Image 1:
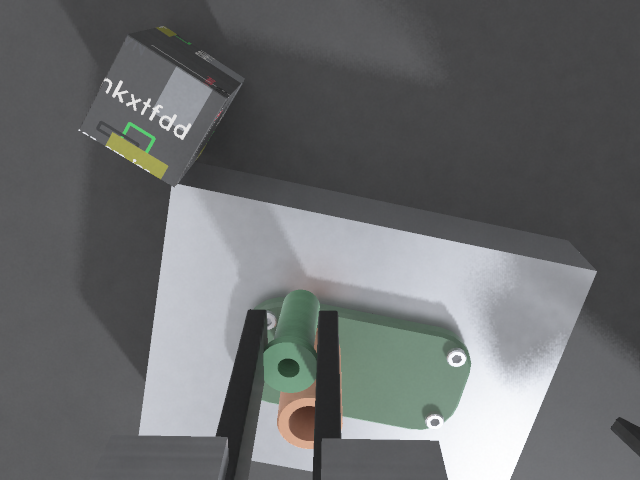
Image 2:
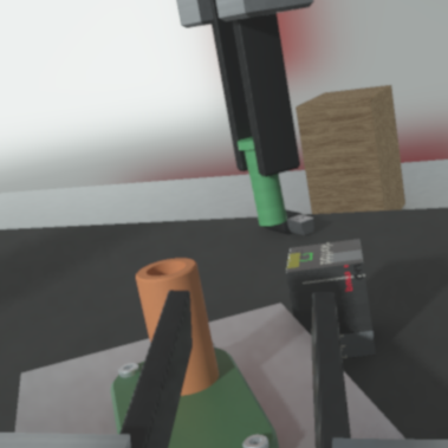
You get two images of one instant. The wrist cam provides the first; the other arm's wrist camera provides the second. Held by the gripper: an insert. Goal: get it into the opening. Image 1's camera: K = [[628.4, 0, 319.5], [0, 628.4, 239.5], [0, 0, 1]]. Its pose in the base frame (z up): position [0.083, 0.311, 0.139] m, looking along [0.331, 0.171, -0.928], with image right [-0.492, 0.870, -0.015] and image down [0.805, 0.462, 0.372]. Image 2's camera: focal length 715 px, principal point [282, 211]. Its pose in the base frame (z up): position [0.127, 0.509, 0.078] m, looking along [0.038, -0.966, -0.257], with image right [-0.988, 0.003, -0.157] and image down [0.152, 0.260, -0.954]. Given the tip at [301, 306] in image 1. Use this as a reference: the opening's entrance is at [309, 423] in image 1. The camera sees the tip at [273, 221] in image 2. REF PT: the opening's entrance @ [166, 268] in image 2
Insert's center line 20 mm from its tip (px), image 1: [289, 362]
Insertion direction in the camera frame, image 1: [0.01, -0.37, 0.93]
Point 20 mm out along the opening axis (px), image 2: [148, 186]
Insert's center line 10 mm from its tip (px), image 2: [265, 183]
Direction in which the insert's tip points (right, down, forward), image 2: [0.19, 0.96, 0.21]
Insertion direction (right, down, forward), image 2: [0.16, 0.95, 0.26]
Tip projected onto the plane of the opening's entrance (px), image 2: [275, 232]
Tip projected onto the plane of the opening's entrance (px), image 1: [302, 299]
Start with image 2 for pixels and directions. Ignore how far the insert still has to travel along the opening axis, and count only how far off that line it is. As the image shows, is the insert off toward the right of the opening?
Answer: Yes
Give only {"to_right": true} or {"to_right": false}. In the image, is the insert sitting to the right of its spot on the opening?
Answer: {"to_right": true}
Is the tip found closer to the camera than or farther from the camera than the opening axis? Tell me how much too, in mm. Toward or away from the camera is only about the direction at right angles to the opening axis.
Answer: Farther, 12.5 mm
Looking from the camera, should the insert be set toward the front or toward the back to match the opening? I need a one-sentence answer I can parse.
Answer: It should be set toward the front.
